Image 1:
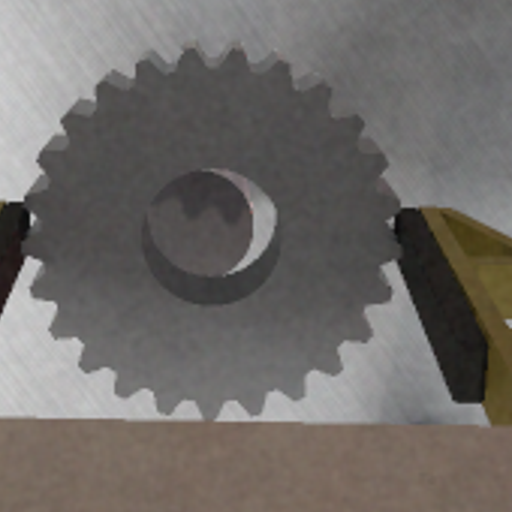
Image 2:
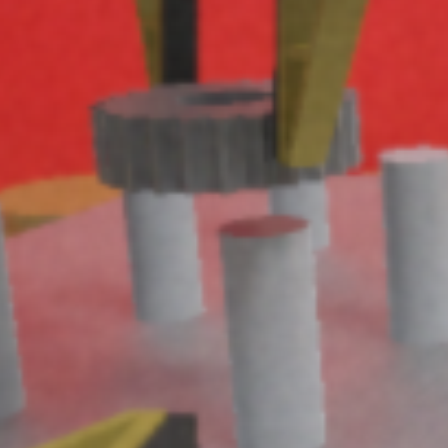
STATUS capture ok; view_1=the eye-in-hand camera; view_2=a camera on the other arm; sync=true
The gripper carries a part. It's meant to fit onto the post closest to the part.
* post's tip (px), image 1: [195, 226]
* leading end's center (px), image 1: [211, 213]
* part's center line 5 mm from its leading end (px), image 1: [211, 226]
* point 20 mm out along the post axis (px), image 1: [192, 283]
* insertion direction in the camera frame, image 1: [0.01, -0.13, 0.99]
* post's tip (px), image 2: [264, 226]
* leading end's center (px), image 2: [231, 167]
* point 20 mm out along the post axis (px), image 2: [252, 72]
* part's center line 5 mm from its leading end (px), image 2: [228, 129]
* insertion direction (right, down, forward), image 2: [0.02, 0.96, 0.27]
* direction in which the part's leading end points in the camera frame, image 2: [0.02, 0.96, 0.27]
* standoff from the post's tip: 7.9 mm
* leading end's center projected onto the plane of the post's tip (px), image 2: [236, 227]
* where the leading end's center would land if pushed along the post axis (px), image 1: [211, 195]
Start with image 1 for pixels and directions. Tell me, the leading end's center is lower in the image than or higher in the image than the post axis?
higher
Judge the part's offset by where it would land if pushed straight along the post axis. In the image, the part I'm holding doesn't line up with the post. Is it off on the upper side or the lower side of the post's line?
upper
